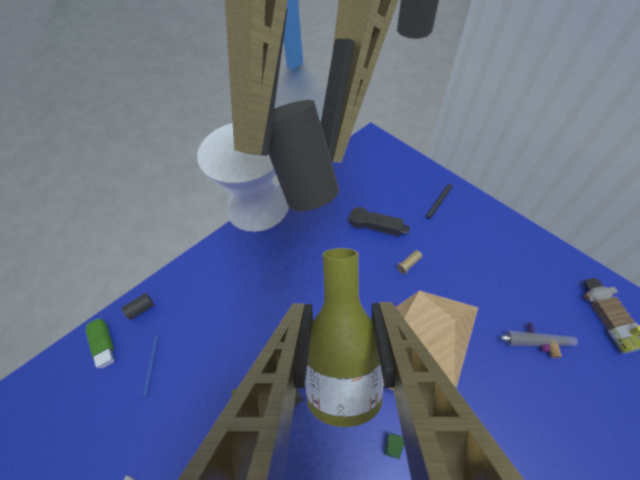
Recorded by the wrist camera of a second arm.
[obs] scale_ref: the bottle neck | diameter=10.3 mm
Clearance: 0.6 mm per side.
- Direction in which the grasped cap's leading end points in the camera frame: [0.28, 0.80, 0.53]

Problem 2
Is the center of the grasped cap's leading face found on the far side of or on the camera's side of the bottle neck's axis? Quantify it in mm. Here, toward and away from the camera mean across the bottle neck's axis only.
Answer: Far side, 6.5 mm

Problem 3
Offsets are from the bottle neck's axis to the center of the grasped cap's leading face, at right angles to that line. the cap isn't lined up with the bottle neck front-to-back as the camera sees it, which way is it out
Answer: back, away from the camera
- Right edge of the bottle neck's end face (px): [358, 252]
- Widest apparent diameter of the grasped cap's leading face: 54 px
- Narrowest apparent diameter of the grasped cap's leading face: 23 px
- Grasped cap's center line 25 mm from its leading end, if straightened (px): [309, 105]
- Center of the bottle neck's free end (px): [340, 253]
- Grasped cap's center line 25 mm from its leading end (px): [285, 111]

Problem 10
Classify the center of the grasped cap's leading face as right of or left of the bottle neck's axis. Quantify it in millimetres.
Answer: Left, 7.1 mm

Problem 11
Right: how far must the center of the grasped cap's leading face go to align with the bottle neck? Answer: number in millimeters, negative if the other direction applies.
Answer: +7.1
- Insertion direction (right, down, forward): [0.04, 0.96, 0.28]
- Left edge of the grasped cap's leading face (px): [288, 203]

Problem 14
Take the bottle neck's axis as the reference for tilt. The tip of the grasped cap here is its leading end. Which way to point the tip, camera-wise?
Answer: Toward the camera.
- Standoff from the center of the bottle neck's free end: 15.3 mm
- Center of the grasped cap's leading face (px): [313, 197]
